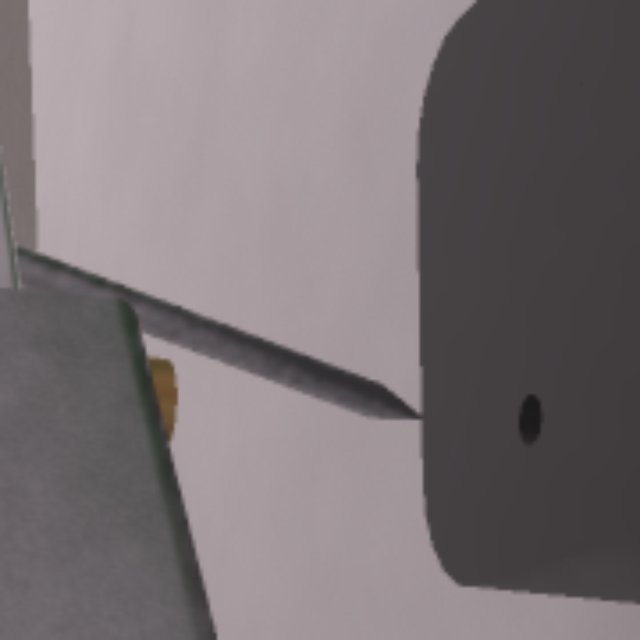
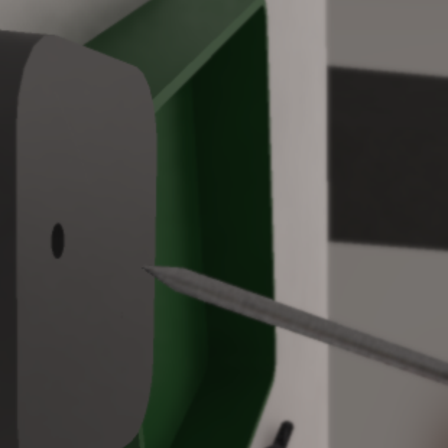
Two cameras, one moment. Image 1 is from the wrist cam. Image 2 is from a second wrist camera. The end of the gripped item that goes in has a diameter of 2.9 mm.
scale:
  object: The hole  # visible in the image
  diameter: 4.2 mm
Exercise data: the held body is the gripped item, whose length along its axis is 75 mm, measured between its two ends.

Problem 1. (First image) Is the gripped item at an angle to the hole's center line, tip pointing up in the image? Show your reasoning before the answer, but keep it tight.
Tip at (419,417)
30 mm back along its center line: (93,293)
If it were straight, that would be at (44,378)
The difference has a component of 87.1 px up in the image
At about 13.1 px/mm, that's 87.1 / 13.1 = 6.6 mm
Its back end leans asin(6.6 / 30) = 13° that way, so its tip points down in the image
Answer: No
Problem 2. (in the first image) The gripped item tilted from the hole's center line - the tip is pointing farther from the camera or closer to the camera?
Farther
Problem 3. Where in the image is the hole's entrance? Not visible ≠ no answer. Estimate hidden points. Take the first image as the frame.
(530,419)
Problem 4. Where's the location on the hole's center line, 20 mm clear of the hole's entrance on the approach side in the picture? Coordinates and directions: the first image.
(286,394)
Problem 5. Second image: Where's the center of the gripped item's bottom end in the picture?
(142,266)
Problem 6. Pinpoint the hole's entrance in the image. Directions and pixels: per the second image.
(57,240)
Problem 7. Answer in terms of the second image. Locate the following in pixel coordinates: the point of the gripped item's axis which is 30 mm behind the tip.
(385,352)
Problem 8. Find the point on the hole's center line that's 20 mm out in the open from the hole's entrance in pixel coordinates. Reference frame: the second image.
(233,254)
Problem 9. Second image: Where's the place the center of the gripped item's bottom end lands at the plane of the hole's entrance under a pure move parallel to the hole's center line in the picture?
(53,259)
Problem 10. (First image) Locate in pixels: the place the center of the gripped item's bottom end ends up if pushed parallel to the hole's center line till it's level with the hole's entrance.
(542,430)
